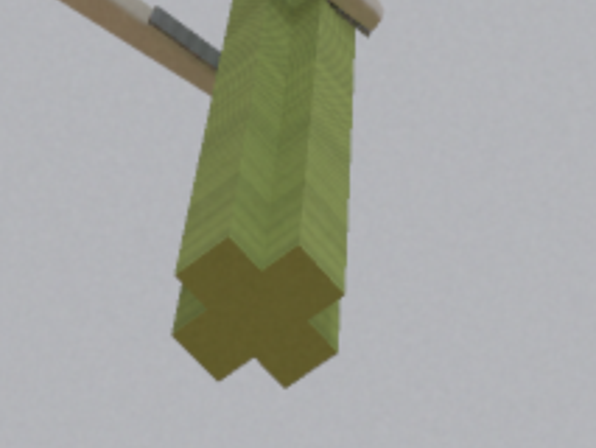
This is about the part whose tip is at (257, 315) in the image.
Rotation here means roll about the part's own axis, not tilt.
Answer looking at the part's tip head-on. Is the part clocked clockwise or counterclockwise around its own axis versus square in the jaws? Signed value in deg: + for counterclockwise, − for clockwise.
-15
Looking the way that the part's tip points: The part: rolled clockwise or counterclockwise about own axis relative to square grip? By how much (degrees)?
Counterclockwise, 15°
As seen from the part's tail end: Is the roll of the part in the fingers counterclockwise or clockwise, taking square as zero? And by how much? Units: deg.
Counterclockwise, 15°
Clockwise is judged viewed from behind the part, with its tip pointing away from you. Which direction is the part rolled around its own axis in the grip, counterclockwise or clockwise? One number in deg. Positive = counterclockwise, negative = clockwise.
15
